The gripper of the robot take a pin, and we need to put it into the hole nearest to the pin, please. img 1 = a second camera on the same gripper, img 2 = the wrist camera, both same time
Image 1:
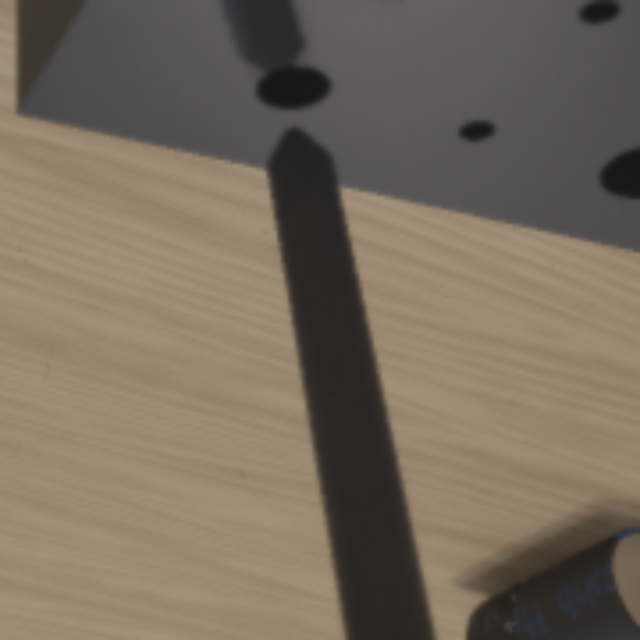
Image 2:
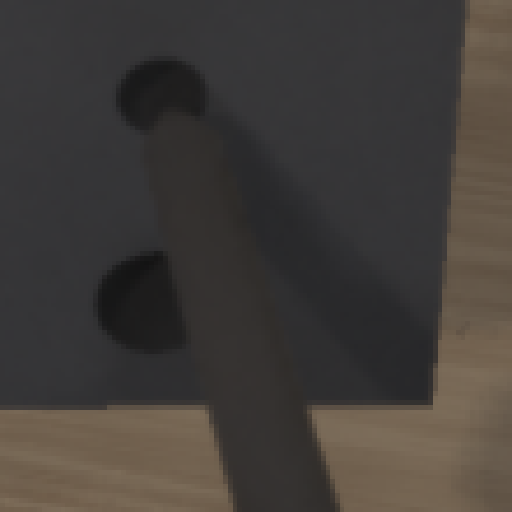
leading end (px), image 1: (293, 133)
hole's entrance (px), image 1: (293, 88)
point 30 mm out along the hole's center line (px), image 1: (350, 436)
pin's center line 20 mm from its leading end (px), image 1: (334, 347)
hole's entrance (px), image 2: (162, 96)
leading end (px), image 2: (172, 118)
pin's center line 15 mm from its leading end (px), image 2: (220, 283)
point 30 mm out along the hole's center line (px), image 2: (251, 413)
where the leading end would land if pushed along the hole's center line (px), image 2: (163, 84)
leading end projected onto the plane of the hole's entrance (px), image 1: (287, 94)

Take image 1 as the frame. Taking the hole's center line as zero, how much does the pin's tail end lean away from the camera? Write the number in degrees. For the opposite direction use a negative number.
-5

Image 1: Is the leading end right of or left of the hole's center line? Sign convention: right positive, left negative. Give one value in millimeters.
-0.6

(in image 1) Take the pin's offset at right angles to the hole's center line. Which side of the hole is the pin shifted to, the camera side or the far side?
The far side, 0.8 mm.

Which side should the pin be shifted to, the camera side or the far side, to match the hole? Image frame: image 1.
The camera side, 0.8 mm.

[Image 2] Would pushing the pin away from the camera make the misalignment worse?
No

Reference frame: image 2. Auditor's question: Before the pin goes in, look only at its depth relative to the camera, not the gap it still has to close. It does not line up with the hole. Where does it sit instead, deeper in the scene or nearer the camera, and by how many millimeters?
Nearer the camera, 0.9 mm
